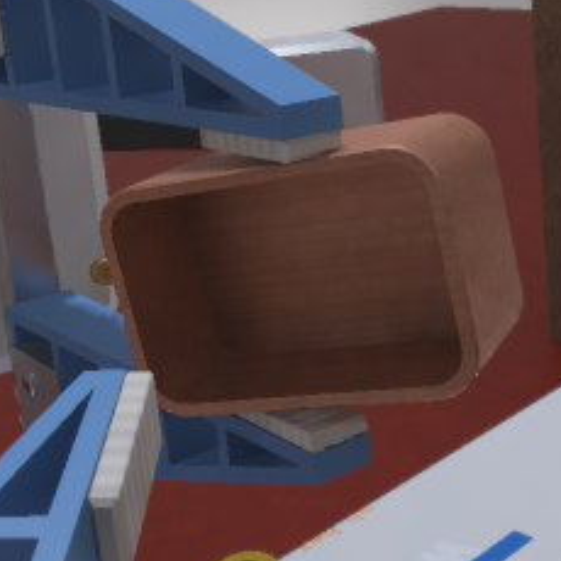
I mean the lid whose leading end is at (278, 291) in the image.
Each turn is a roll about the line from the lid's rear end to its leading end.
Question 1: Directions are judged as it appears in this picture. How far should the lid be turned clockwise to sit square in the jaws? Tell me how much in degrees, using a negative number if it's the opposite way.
+9
